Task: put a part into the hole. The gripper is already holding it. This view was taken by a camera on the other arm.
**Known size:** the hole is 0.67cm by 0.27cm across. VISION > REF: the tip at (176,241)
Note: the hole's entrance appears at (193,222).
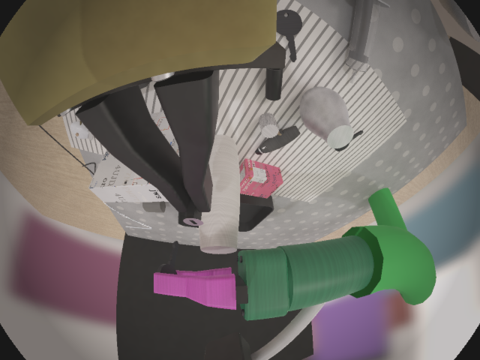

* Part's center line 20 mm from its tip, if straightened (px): (173,263)
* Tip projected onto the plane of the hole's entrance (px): (176,240)
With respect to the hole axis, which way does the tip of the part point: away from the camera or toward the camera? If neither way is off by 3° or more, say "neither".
Away
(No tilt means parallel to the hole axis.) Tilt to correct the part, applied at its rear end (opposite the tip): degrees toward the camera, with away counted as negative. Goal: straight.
-21°
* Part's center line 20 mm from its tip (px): (172,260)
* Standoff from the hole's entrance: 0.6 mm
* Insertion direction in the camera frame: [0.00, -0.82, 0.58]
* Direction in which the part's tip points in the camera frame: [-0.04, -0.55, 0.83]
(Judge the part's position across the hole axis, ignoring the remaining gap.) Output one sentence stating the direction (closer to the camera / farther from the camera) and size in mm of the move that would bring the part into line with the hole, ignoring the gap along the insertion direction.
Move it 55.5 mm closer to the camera.
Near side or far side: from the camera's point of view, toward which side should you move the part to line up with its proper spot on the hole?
Near side
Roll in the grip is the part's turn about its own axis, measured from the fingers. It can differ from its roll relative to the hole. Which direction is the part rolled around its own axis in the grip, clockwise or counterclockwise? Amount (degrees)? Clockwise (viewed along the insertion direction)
Hard to tell from this view: probably between 5° clockwise and 58° counterclockwise. A closer look or another angle would help.
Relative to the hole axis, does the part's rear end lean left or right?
Left
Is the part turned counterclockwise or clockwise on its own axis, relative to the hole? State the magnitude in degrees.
Hard to tell from this view: somewhere between 15° clockwise and 48° counterclockwise. A closer look or another angle would help.
